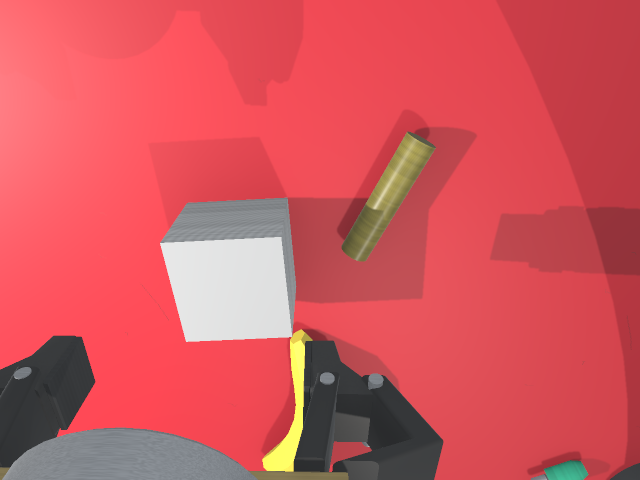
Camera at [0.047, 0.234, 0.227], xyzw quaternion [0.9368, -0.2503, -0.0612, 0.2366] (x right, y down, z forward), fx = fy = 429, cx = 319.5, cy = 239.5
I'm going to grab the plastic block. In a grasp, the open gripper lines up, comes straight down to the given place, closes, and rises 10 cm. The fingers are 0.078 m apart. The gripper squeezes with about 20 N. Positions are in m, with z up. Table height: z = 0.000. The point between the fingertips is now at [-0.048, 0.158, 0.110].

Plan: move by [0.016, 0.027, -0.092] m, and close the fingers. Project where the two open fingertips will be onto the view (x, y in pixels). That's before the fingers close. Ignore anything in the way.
[157, 186] and [309, 190]

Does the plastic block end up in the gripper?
No.
